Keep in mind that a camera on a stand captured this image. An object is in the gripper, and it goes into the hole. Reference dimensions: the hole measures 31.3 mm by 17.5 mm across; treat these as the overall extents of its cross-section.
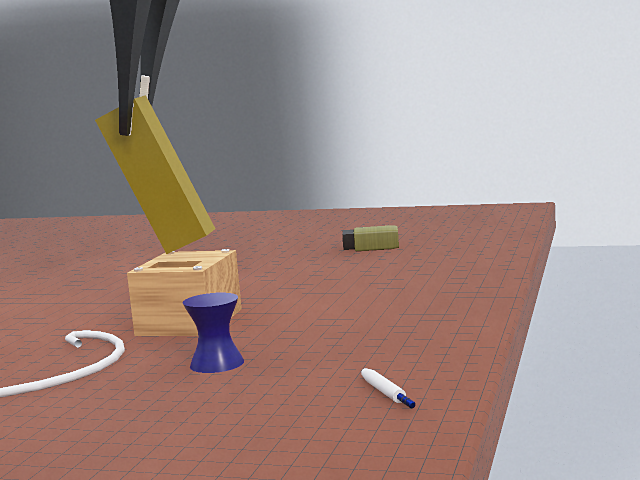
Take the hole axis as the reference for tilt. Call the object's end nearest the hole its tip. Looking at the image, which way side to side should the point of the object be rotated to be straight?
Left
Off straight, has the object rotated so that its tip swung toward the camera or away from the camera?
Toward the camera
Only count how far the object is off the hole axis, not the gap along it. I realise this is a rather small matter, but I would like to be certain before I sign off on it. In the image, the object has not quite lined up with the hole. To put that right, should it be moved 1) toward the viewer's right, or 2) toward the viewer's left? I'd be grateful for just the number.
2
